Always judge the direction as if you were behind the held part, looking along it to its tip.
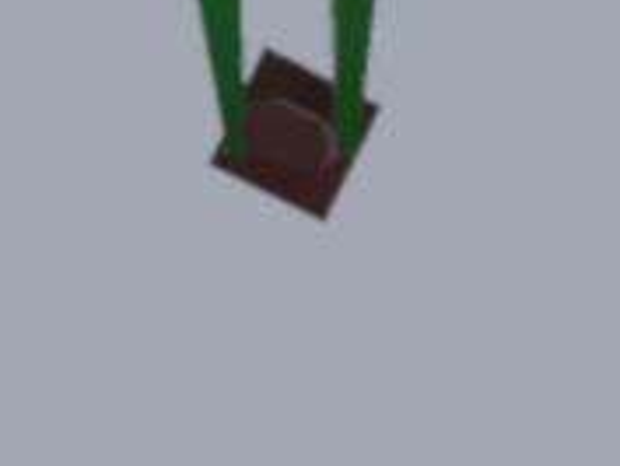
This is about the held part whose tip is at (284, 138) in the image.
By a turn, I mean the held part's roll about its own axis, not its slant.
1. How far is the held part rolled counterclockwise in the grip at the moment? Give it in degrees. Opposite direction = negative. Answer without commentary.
29.0
